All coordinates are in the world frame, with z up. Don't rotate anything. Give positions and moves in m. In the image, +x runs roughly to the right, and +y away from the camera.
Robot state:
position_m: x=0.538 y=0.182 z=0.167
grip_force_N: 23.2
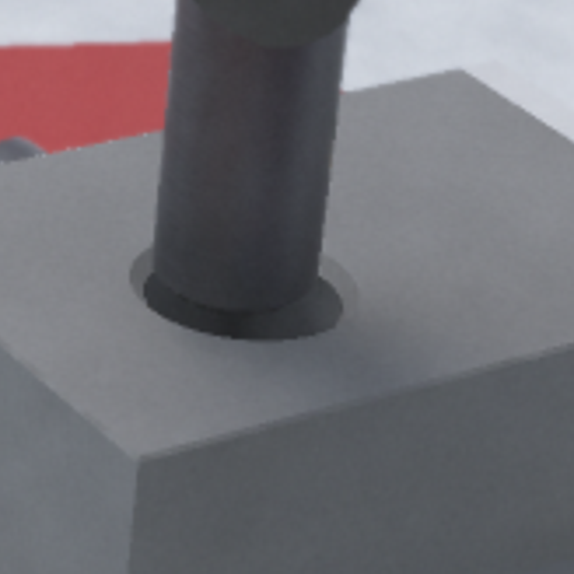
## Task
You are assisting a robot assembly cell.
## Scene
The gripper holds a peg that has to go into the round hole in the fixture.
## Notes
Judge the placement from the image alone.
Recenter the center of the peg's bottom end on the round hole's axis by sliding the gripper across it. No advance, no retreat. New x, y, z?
x=0.539 y=0.186 z=0.167
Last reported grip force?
23.2 N
